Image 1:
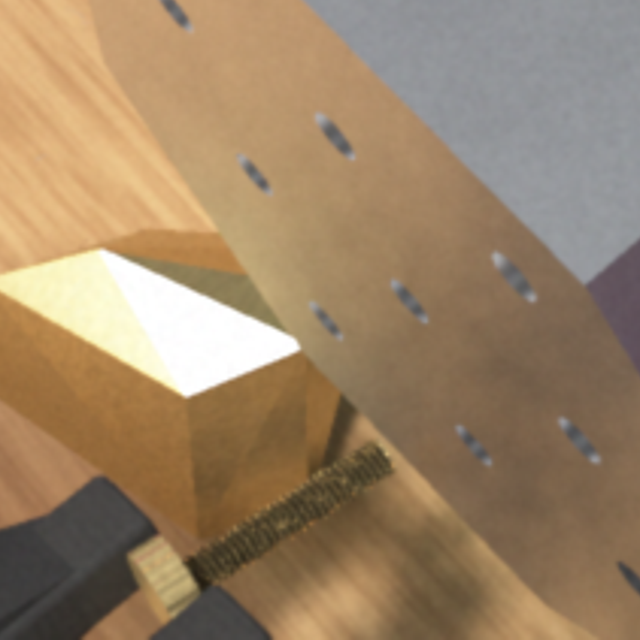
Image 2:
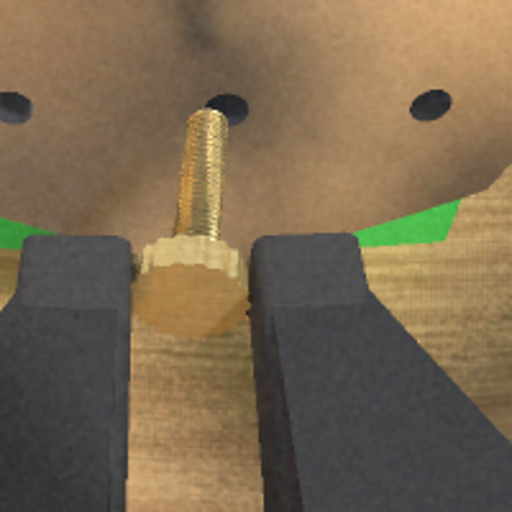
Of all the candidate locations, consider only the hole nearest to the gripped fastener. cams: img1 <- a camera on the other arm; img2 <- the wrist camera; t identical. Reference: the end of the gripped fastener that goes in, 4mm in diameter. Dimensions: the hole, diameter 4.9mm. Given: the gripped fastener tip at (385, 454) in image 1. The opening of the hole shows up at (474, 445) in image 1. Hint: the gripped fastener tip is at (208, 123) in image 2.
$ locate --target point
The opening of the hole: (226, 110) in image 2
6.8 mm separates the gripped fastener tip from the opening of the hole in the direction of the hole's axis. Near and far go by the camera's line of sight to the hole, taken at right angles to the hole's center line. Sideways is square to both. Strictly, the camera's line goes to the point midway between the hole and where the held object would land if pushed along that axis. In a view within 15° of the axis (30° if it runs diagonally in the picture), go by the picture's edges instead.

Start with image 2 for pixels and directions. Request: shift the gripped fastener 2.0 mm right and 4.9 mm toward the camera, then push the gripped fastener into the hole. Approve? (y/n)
No. That move goes the wrong way. Tilt the gripped fastener's rear end 6° right and 6° away from the camera, pivoting on its tip. Shift the gripped fastener 2.0 mm right and 4.9 mm away from the camera. Then guide it straight in.
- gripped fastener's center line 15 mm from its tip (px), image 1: (233, 551)
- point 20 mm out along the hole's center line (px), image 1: (297, 599)
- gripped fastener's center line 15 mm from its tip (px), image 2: (196, 235)
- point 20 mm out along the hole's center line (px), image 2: (240, 260)
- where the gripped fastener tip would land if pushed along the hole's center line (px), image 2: (204, 78)
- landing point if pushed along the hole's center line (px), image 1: (444, 403)
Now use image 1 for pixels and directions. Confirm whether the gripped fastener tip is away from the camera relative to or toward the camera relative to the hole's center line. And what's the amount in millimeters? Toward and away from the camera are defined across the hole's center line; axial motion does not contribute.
2.3 mm toward
